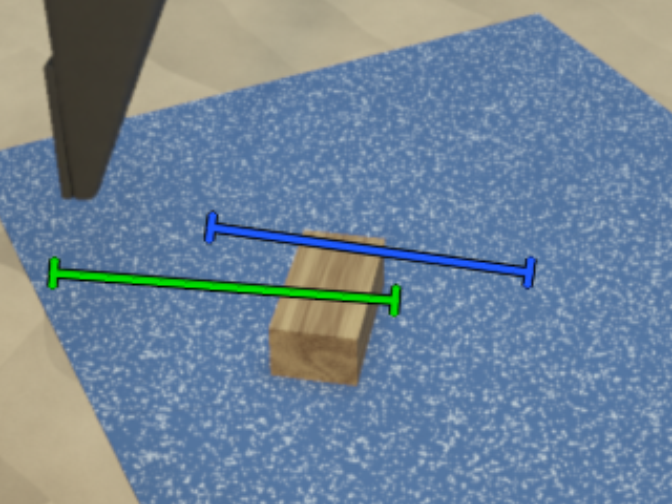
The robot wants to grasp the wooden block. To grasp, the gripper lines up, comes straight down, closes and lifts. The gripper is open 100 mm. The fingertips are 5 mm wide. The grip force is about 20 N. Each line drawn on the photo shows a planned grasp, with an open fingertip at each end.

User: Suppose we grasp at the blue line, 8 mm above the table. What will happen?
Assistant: The fingers miss it, and close on air.
